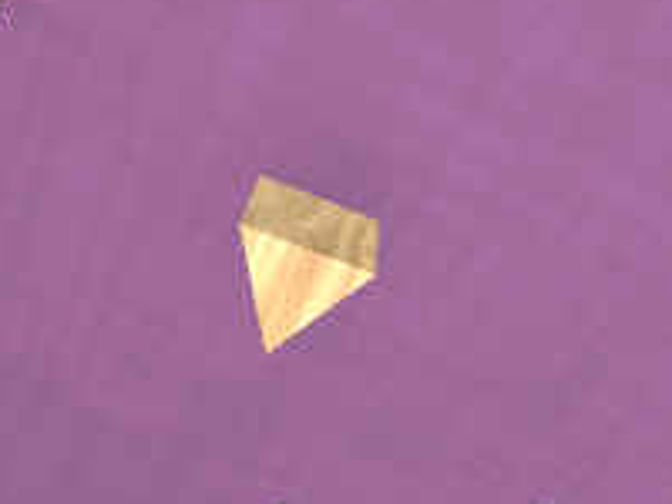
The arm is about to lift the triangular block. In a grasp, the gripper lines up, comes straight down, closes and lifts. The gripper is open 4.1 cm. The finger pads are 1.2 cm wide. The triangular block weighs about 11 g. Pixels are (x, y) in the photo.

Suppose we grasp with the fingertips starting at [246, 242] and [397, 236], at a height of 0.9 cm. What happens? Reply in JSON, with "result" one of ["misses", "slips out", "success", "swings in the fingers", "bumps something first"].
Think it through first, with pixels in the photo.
Way in: clear.
The fingers overlap it by 2.3 cm from their tips.
Width at the pads: 3.0 cm
Once gripped, the pads press on it head-on.
Weight: about 11 g
Center of mass: [300, 257], 0.6 cm horizontally from the middle of where it's gripped
The pads can hold that.
Answer: {"result": "success"}
